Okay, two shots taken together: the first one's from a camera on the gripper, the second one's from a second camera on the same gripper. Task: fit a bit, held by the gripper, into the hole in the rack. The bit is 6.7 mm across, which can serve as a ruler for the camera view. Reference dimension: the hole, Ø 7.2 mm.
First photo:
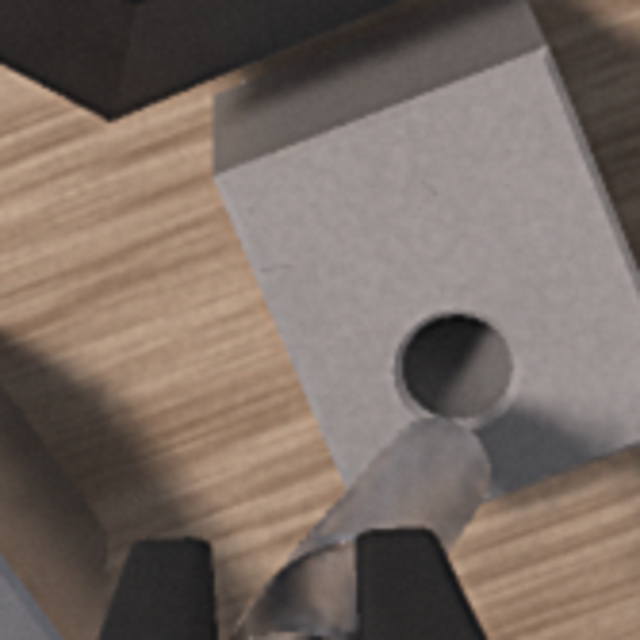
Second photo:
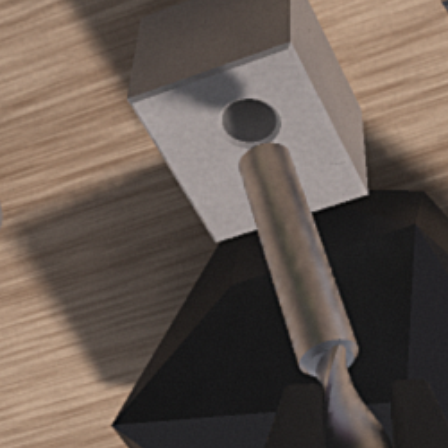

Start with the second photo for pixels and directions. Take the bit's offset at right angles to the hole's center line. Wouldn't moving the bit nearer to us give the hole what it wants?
No

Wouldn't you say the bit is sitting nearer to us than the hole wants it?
Yes

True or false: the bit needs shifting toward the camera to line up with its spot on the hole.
False

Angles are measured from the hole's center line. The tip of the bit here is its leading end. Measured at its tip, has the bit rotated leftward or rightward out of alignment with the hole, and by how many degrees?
Leftward, 15°

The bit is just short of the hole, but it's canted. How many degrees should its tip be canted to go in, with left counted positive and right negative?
-15°

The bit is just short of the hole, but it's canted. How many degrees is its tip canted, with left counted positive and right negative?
+15°

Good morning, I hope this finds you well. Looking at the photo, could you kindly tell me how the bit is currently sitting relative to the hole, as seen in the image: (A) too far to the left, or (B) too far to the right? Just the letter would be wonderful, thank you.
B

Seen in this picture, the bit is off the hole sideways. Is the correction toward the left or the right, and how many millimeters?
Toward the left, 2 mm

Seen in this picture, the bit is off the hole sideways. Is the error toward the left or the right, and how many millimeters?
Toward the right, 2 mm

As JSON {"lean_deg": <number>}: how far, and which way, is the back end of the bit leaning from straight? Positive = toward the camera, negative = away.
{"lean_deg": -9}

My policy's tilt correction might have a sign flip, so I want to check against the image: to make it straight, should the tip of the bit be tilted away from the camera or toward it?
The tip should be tilted away from the camera.
